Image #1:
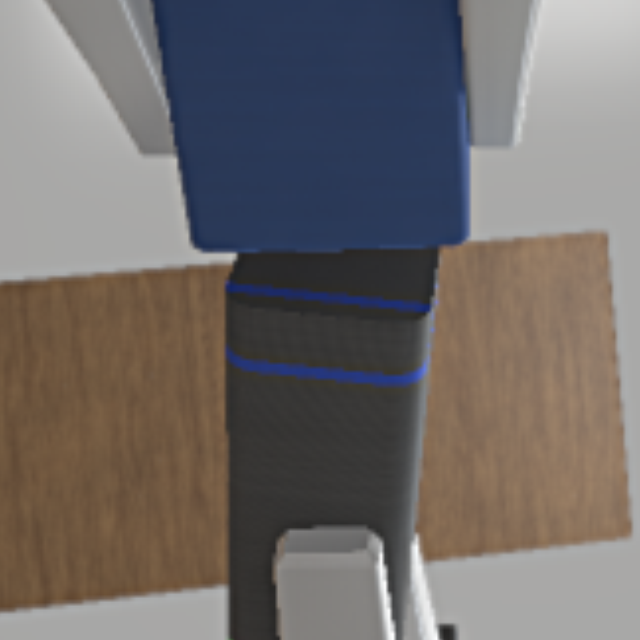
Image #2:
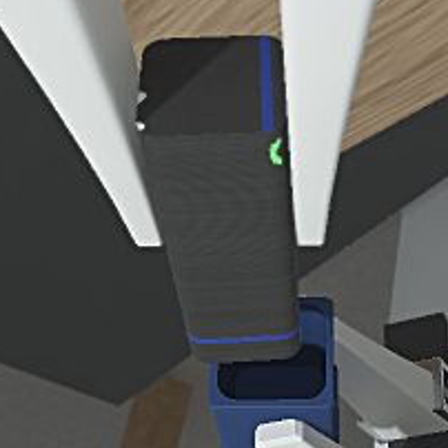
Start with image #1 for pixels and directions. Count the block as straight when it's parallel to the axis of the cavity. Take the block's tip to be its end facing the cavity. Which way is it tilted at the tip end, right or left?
right
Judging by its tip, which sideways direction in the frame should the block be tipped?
Left
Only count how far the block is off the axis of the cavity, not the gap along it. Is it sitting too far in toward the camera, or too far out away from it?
Too far out away from it
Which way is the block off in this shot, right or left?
It's off to the left.
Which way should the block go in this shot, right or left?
It should go right.
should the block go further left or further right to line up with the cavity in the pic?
further right
